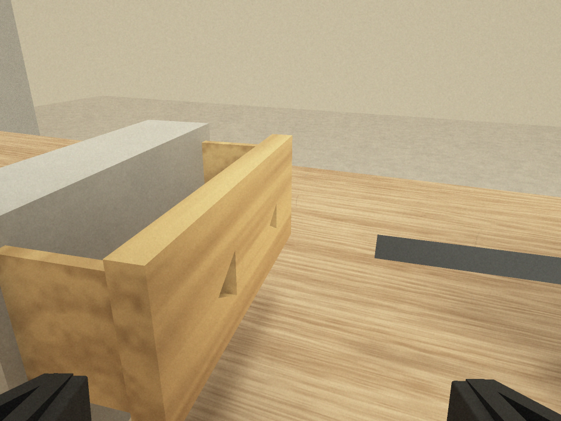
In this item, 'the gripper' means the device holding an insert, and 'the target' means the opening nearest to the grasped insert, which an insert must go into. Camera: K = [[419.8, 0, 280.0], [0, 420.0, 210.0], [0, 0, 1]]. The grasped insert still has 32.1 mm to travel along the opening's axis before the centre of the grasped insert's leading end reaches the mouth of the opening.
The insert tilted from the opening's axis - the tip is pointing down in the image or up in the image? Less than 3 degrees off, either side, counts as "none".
none
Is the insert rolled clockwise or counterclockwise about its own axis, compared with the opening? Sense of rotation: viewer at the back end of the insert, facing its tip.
counterclockwise
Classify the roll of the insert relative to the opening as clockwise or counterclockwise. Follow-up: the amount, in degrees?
counterclockwise, 16.3 degrees
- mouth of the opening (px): x=274, y=218
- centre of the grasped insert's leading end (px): x=375, y=248
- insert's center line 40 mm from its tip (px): x=523, y=268
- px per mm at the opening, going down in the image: 3.2
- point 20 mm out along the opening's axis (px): x=337, y=225
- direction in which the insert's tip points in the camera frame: [-0.96, -0.11, 0.26]
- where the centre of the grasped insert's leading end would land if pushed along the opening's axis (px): x=273, y=235
